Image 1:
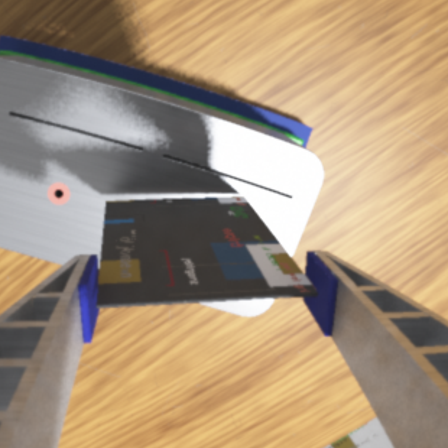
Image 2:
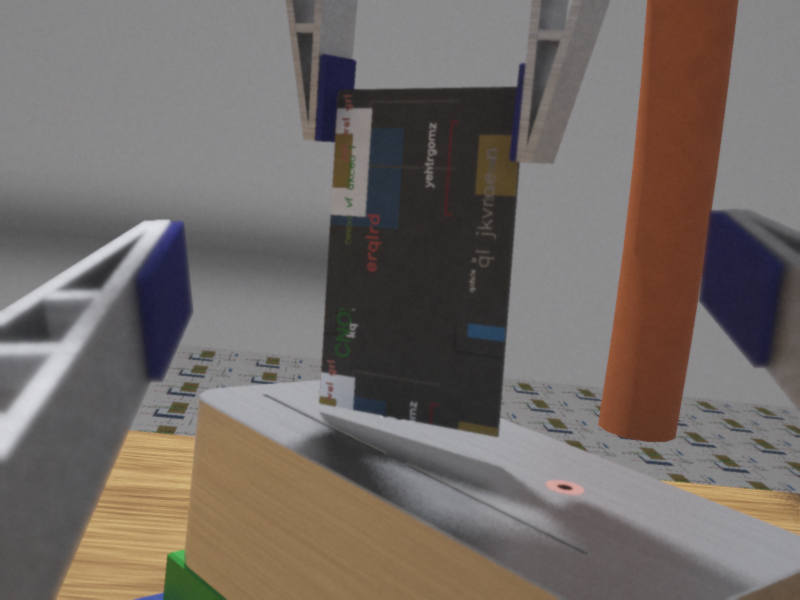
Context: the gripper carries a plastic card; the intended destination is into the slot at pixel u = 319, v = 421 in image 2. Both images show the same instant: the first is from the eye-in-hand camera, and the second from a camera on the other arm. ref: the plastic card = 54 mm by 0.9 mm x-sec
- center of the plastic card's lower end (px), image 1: (175,198)
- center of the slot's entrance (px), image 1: (229,176)
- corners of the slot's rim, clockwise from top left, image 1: (165,154), (290,195), (289,198), (164,157)
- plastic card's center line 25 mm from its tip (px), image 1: (182,219)
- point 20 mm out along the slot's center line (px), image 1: (235,188)
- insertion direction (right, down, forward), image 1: [-0.01, -0.43, 0.90]
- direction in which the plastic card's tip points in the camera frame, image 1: [-0.10, -0.45, 0.89]
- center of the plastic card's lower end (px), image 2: (404,419)
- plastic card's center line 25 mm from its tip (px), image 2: (410,325)
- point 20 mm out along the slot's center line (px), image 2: (328,348)
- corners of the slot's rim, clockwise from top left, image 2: (264,395), (268,394), (384,451), (380,452)
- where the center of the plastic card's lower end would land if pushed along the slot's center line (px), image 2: (401,435)
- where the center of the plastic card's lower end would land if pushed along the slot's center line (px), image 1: (175,196)

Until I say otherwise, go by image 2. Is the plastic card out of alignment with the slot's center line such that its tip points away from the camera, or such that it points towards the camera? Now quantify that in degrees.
4 degrees towards

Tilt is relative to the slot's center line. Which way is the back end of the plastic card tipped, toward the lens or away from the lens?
Away from the lens

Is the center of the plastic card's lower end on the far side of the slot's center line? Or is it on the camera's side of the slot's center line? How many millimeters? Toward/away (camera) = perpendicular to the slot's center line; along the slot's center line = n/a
4 mm to the camera's side

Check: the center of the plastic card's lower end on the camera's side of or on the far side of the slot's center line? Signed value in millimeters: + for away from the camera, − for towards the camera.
-4

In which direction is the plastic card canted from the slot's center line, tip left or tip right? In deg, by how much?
3 degrees right

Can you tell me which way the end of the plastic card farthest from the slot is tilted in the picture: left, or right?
Left

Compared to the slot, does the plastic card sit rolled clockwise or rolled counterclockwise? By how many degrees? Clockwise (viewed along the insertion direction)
18 degrees counterclockwise
